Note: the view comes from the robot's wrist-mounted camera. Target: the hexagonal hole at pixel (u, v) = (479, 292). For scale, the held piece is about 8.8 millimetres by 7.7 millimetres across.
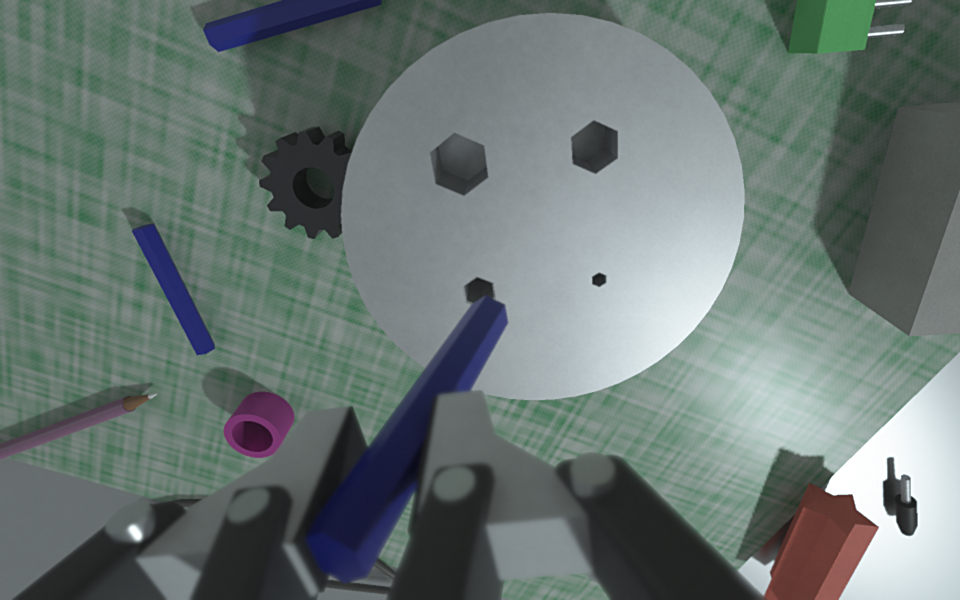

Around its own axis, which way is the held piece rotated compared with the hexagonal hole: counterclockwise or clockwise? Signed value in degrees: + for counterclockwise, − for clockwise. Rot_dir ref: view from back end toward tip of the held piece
2
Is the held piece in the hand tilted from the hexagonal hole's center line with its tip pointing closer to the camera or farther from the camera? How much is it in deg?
closer, 4°
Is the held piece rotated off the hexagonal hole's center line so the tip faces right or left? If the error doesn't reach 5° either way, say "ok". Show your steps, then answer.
Tip at (489, 313)
50 mm back along its center line: (369, 501)
If it were straight, that would be at (480, 506)
The difference has a component of 113.2 px left
At about 7.95 px/mm, that's 113.2 / 7.95 = 14.2 mm
Its back end leans asin(14.2 / 50) = 16° that way, so its tip points right
Answer: right
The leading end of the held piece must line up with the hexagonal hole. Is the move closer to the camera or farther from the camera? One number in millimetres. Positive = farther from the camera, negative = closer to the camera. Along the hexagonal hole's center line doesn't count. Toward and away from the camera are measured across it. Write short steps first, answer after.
Tip at (489, 313), hexagonal hole at (479, 292)
Gap along the axis ≈ 46.1 mm
Pushed straight in, it lands at (493, 240)
Its miss has a component of 53.5 px closer to the camera
Scale that way ≈ 3.02 px/mm
Offset = 53.5 / 3.02 = 17.7 mm
Answer: 17.7
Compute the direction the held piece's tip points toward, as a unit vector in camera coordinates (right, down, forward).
[0.31, -0.46, 0.83]
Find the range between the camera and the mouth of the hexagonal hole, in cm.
15.4 cm
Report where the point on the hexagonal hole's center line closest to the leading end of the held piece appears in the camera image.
(470, 380)
